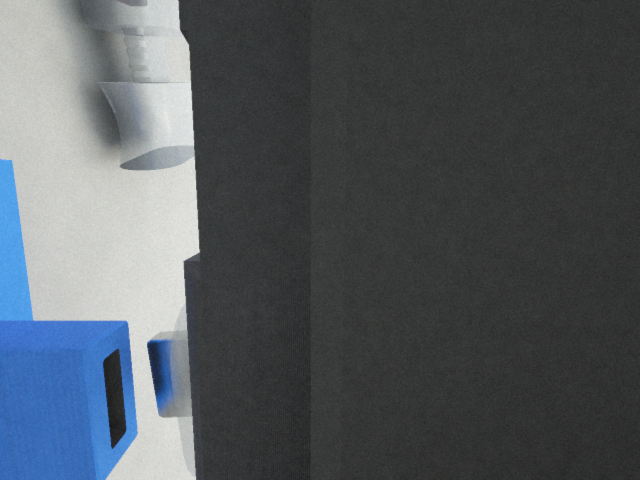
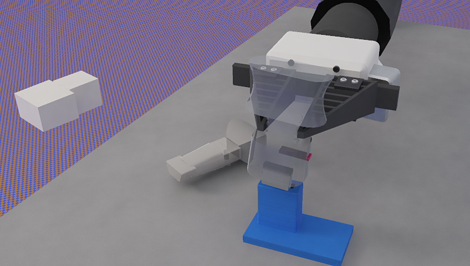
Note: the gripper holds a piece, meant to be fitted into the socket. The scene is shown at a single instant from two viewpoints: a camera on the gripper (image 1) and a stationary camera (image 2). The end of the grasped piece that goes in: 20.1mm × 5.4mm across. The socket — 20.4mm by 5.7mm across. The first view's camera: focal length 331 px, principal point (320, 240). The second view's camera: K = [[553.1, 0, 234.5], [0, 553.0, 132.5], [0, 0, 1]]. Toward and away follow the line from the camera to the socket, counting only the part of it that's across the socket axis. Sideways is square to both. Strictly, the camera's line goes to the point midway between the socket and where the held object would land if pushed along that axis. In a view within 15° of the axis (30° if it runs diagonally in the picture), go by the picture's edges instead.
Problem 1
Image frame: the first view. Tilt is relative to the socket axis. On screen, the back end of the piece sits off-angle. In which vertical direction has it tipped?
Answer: Up
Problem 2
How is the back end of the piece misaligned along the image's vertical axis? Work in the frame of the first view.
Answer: Tilted up
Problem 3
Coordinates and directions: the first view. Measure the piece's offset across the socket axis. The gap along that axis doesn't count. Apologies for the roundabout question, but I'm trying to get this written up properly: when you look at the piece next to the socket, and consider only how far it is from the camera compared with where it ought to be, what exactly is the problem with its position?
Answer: It's too far from the camera
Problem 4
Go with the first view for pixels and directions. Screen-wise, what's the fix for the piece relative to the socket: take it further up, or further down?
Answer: Take it further down on the screen.
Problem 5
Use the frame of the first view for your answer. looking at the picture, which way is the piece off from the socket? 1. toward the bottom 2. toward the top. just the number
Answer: 2
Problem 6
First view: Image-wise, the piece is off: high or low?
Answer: High
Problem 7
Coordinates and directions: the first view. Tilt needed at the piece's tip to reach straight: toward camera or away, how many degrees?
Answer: Toward, 4.9°
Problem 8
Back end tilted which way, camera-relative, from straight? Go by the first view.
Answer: Toward the camera.
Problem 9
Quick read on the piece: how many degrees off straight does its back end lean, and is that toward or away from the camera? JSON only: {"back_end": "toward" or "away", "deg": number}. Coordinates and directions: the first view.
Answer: {"back_end": "toward", "deg": 4.9}
